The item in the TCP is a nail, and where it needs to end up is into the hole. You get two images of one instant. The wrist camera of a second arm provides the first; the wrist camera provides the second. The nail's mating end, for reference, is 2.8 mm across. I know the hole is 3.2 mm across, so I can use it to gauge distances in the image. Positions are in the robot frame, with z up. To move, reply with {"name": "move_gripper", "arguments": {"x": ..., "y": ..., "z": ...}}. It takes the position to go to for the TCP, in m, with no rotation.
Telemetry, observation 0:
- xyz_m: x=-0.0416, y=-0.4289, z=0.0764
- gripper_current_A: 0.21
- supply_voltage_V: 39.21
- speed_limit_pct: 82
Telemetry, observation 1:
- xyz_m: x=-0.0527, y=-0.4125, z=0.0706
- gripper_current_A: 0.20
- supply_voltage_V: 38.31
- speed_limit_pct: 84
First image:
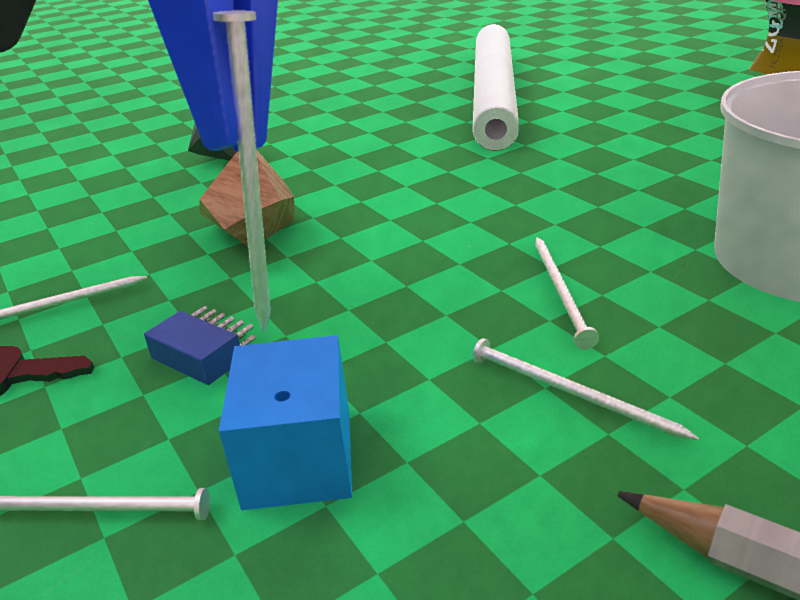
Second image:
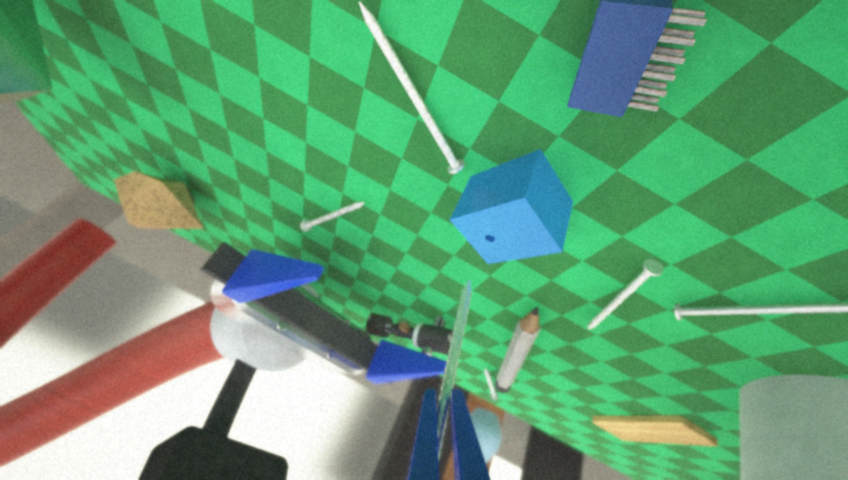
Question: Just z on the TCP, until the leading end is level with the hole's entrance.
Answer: {"name": "move_gripper", "arguments": {"x": -0.0527, "y": -0.4125, "z": 0.0544}}
